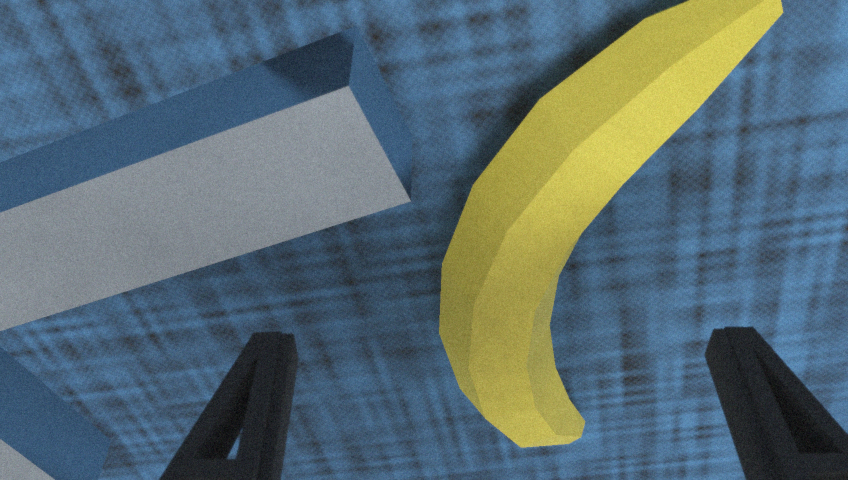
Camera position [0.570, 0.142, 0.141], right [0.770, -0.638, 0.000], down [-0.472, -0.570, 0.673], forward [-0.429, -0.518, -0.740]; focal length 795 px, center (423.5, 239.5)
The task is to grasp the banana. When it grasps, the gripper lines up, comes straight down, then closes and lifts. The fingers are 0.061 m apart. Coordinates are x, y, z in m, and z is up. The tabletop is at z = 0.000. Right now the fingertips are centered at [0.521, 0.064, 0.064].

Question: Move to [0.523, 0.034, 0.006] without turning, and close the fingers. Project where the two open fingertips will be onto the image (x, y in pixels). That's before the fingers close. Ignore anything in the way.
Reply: [432, 209] and [708, 205]

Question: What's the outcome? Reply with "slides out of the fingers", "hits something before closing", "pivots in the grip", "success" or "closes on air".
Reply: success
